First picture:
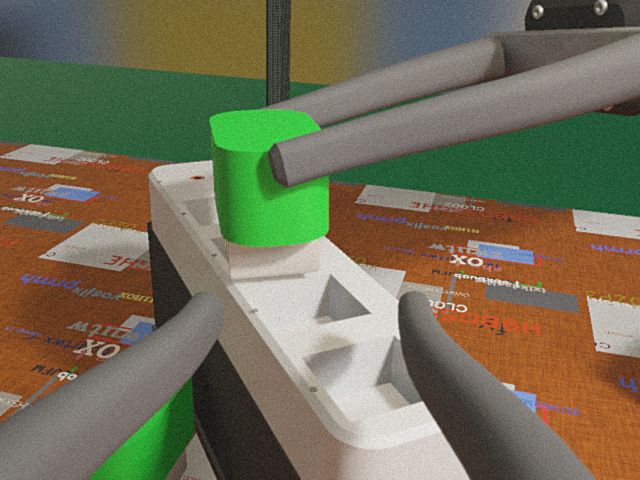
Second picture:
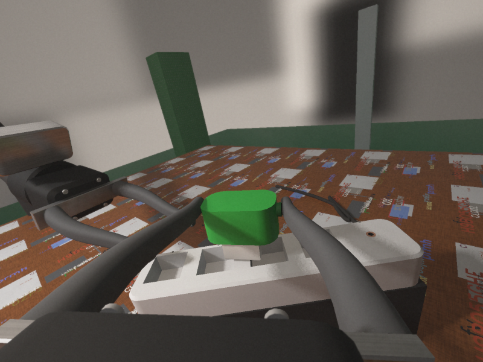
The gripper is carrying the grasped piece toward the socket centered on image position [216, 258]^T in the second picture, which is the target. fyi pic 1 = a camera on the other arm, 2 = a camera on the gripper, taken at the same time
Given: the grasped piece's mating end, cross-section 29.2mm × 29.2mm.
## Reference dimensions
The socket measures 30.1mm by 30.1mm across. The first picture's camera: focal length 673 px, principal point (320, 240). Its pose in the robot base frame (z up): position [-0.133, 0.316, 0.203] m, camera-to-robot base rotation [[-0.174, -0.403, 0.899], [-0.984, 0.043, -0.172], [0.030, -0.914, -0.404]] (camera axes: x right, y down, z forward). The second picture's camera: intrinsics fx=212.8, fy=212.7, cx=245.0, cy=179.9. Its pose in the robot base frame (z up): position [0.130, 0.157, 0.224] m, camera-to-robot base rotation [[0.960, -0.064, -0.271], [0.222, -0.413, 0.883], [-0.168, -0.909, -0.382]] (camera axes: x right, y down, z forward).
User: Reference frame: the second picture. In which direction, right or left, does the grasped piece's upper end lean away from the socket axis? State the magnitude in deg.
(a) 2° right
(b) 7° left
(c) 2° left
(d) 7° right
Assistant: a

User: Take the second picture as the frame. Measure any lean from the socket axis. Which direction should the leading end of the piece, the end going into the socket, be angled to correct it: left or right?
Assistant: right

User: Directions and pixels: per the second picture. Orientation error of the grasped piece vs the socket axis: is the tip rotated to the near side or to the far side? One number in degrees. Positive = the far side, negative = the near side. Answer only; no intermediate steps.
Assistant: -1

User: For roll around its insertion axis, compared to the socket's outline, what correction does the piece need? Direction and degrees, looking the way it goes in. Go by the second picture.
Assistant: Counterclockwise 13°

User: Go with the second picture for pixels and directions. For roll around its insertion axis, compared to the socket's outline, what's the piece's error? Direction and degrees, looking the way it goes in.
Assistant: Clockwise 13°

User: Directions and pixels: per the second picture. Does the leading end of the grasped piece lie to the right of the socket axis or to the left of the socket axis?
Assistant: right

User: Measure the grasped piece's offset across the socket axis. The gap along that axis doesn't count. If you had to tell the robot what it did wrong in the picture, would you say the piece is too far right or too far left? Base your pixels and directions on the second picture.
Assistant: I'd say it's too far right.

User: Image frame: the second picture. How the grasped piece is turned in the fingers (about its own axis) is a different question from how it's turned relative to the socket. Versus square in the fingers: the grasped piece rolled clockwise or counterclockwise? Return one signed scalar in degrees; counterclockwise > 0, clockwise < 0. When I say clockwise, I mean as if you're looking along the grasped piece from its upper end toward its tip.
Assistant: -9
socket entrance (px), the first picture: (308, 300)
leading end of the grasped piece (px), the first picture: (269, 258)
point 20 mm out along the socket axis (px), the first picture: (309, 243)
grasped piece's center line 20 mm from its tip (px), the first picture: (268, 204)
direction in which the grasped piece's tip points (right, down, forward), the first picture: [0.00, 0.92, 0.38]
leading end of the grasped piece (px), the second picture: (246, 247)
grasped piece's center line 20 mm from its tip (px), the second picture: (242, 228)
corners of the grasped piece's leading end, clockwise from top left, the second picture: (234, 237), (264, 237), (260, 260), (226, 259)
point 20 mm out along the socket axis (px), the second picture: (211, 239)
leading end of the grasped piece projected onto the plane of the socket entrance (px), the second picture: (246, 251)
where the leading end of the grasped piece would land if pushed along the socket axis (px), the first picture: (269, 268)

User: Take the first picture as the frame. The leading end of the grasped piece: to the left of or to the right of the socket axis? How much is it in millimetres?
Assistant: left, 12.9 mm
